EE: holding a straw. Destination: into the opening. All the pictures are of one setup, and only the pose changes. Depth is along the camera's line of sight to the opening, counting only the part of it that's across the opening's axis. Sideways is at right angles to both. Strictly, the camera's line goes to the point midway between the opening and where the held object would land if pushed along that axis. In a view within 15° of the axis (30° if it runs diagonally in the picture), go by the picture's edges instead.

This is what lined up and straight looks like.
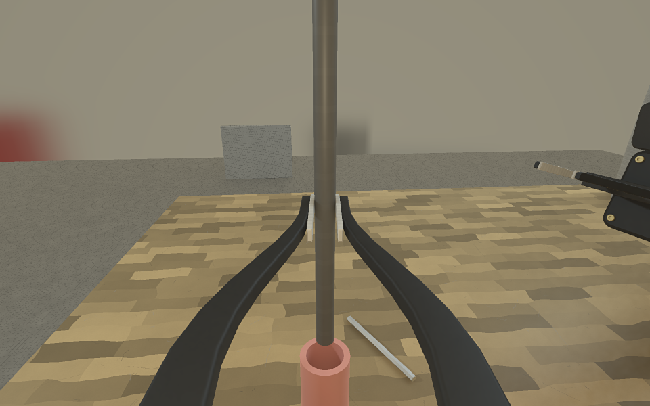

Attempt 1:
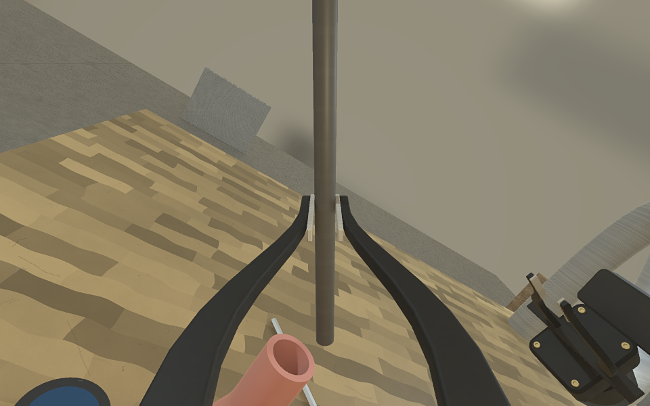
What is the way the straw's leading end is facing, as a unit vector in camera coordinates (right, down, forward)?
[0.00, 0.93, 0.36]

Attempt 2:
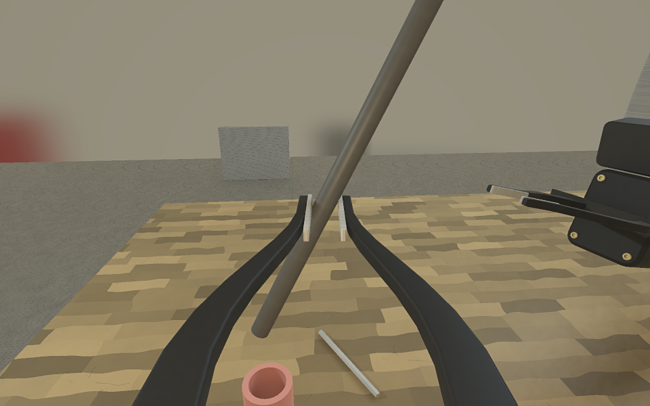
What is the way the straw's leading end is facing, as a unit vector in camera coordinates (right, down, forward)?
[-0.44, 0.85, 0.29]

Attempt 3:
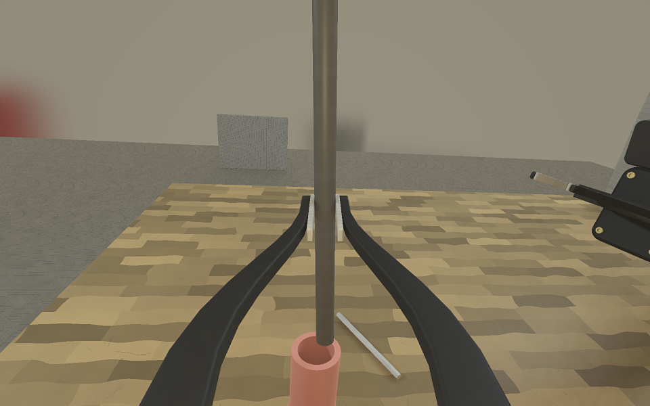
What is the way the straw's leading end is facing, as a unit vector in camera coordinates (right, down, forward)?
[0.00, 0.93, 0.36]

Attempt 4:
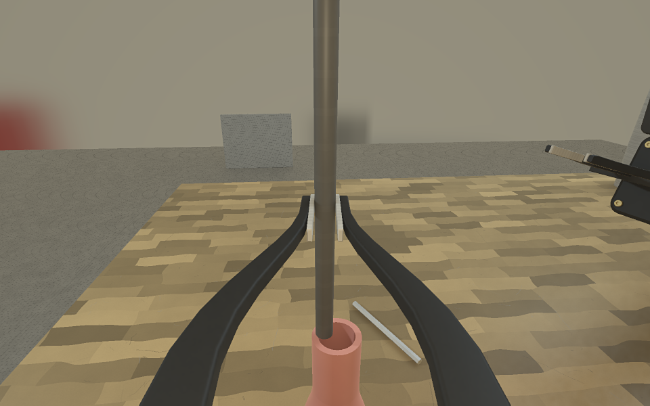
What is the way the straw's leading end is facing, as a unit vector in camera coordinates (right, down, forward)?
[-0.01, 0.91, 0.42]
